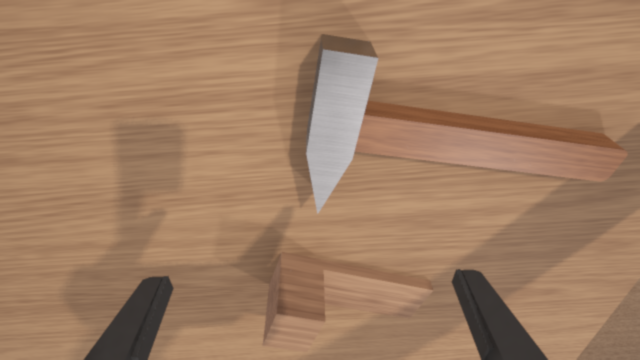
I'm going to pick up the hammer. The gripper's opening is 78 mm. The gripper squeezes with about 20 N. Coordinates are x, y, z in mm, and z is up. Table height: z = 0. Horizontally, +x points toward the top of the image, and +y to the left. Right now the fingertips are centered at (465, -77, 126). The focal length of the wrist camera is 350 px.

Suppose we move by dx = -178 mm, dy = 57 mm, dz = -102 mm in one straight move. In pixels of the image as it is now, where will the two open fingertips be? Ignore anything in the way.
(197, 312) and (293, 310)

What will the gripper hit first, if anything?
The stepped wooden block
